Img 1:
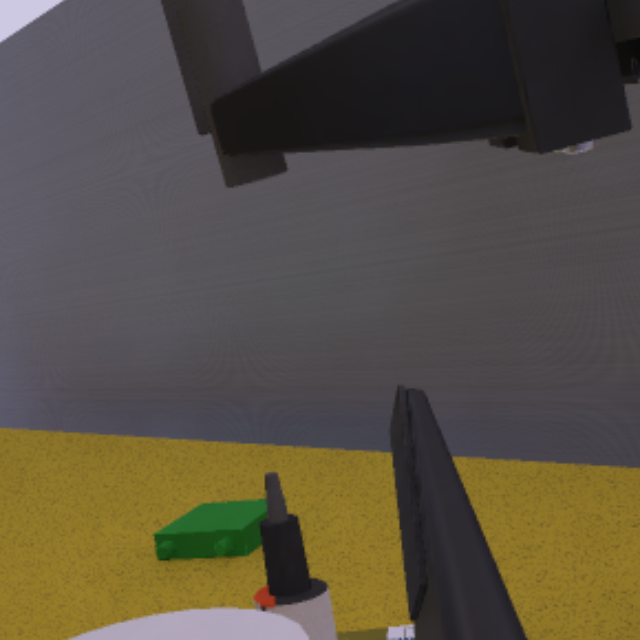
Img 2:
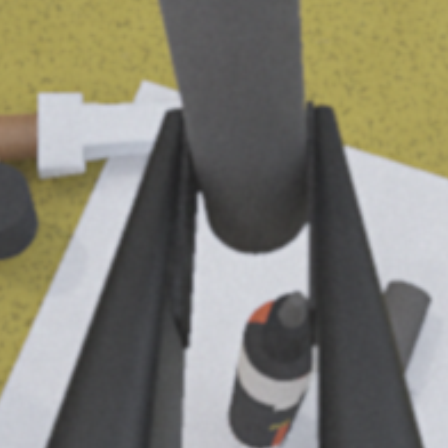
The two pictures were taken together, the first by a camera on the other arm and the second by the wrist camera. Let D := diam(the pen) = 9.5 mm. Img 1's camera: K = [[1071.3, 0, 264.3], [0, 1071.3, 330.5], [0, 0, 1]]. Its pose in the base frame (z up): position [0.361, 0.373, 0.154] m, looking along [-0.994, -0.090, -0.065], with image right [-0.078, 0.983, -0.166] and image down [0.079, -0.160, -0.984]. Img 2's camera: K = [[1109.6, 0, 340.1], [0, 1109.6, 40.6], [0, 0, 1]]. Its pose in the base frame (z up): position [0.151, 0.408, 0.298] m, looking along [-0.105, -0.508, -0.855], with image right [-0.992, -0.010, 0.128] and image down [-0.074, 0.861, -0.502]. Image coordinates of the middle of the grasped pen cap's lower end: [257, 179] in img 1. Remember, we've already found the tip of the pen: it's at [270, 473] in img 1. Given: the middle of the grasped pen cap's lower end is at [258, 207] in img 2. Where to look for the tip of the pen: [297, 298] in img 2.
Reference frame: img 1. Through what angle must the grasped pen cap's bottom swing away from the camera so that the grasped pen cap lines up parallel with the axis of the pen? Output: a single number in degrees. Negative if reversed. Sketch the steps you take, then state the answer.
If it were straight, the grasped pen cap would be seen about 94° from end-on
It's seen about 87° from end-on
Its tail end leans 94 - 87 = 7° closer to the camera, so its bottom points farther from the camera
Answer: -7

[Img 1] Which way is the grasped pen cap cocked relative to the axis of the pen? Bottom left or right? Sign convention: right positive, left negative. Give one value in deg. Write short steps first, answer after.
Bottom at [257, 179]
30 mm back along its center line: [216, 30]
If it were straight, that would be at [232, 30]
The difference has a component of 15.7 px left
At about 5.06 px/mm, that's 15.7 / 5.06 = 3.1 mm
Its tail end leans asin(3.1 / 30) = 6° that way, so its bottom points right
Answer: 6

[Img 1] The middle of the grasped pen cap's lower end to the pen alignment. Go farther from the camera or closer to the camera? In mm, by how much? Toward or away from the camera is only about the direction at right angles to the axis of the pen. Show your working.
Img 1: bottom at [257, 179], pen at [270, 473]
Img 2: bottom at [258, 207], pen at [297, 298]
Let g be the gap along the axis, d the offset away from img 1's camera, and s the offset to the right in img 1
s ≈ 7.4 mm
In img 1 it looks 58.3 mm out along the axis: 0.98 g + 0.2 d = 58.3
In img 2 it looks -7.9 mm across the axis (right is positive): 0.94 d + 0.35 s = -7.9
Solving: g = 61.8 mm, d = -11.2 mm
Answer: 11.2 mm farther
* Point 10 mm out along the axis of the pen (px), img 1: [263, 428]
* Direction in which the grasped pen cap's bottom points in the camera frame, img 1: [0.26, 0.95, 0.18]
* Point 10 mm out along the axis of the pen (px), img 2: [302, 279]
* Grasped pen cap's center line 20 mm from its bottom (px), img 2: [246, 122]
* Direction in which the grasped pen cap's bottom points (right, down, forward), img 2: [0.00, 0.59, 0.81]
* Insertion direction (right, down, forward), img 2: [-0.13, 0.50, 0.86]
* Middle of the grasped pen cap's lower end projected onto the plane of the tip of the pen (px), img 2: [234, 343]
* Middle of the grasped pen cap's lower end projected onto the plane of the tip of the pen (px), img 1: [307, 478]
